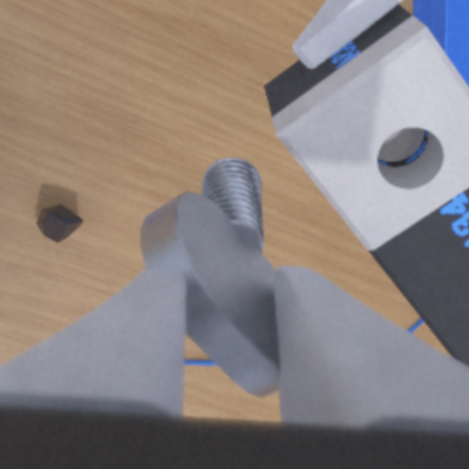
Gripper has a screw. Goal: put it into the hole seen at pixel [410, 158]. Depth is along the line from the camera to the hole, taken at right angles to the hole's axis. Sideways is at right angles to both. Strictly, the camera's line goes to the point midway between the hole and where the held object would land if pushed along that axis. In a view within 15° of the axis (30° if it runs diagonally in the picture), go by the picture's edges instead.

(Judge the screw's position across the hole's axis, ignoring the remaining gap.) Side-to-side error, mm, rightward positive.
-29 mm

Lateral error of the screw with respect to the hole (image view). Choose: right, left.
Left

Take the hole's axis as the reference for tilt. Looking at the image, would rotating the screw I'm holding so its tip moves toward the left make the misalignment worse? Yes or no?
No

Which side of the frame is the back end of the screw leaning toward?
Left

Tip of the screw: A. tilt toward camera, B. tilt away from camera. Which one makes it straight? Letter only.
B

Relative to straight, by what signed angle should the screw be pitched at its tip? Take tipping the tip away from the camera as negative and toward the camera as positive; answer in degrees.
-8°
